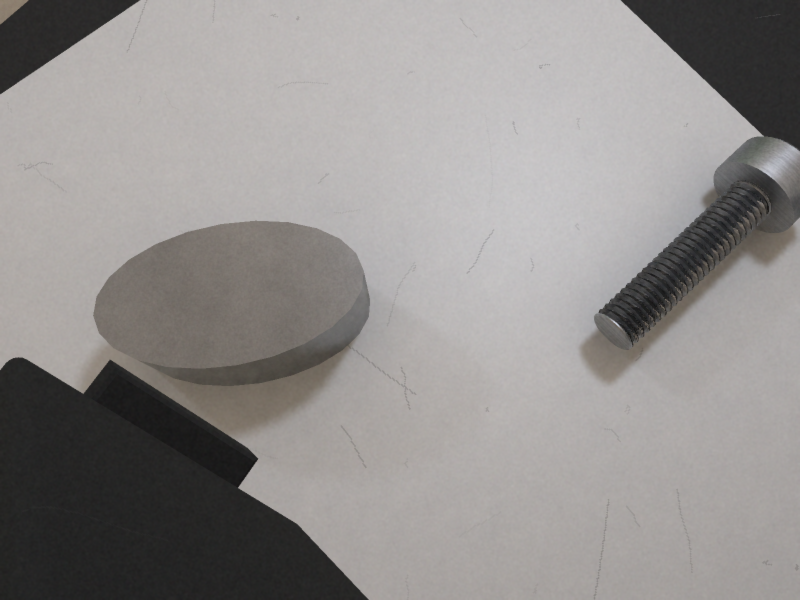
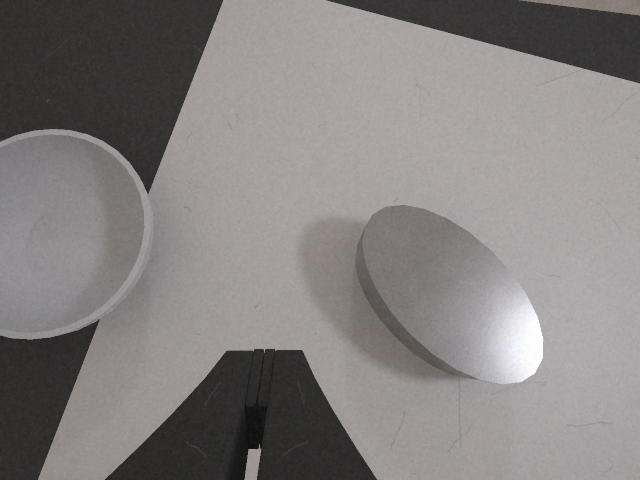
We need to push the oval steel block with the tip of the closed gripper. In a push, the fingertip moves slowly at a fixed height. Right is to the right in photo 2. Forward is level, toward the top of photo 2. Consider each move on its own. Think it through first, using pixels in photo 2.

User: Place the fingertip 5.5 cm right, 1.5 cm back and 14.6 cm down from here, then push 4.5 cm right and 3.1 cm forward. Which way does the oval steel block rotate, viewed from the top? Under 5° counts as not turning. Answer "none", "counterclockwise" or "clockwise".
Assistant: Center of mass: (439, 296)
Path: (404, 390) to (492, 326)
Looking along the push, its line passes 2.7 cm right of the center of mass.
Pushing on the right turns it counterclockwise.
Answer: counterclockwise

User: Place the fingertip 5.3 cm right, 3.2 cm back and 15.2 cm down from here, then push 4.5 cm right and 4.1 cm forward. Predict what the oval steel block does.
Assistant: Center of mass: (439, 296)
Path: (399, 425) to (483, 340)
Looking along the push, its line passes 3.2 cm right of the center of mass.
Pushing on the right turns it counterclockwise.
Answer: It slides, and turns counterclockwise by about 25° (seen from above).

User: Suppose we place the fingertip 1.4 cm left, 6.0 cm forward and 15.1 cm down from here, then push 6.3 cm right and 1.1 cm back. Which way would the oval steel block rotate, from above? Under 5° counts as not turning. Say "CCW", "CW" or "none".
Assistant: Center of mass: (439, 296)
Path: (268, 242) to (388, 263)
Looking along the push, its line passes 1.4 cm left of the center of mass.
Pushing on the left turns it clockwise.
Answer: CW

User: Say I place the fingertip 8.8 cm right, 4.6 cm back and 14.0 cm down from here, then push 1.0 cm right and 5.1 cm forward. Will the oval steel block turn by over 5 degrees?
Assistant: Center of mass: (439, 296)
Path: (480, 460) to (493, 348)
Looking along the push, its line passes 2.8 cm right of the center of mass.
Pushing on the right turns it counterclockwise.
Answer: Yes.

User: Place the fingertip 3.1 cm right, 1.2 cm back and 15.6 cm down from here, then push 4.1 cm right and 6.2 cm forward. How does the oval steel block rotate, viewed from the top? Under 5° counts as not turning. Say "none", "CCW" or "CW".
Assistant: Center of mass: (439, 296)
Path: (354, 382) to (429, 261)
Looking along the push, its line passes 1.2 cm left of the center of mass.
Pushing on the left turns it clockwise.
Answer: CW
